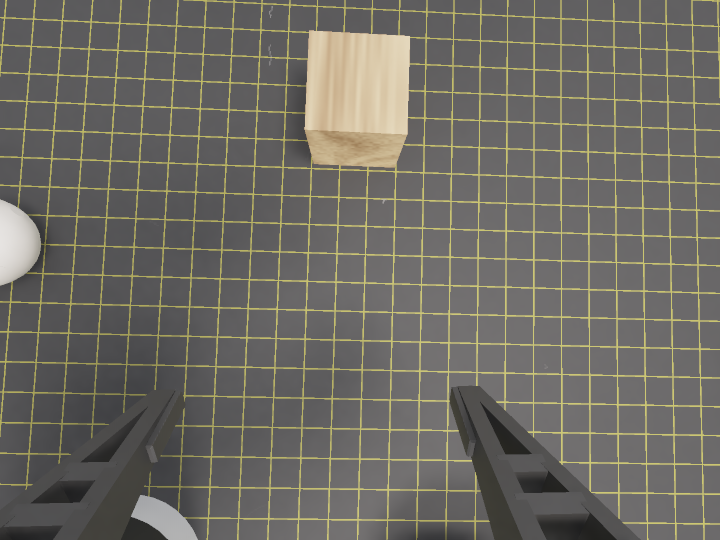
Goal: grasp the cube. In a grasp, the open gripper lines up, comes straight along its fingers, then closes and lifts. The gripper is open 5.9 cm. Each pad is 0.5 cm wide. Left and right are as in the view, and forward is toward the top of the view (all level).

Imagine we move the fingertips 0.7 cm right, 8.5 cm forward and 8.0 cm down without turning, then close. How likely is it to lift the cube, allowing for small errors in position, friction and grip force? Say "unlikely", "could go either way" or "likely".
could go either way
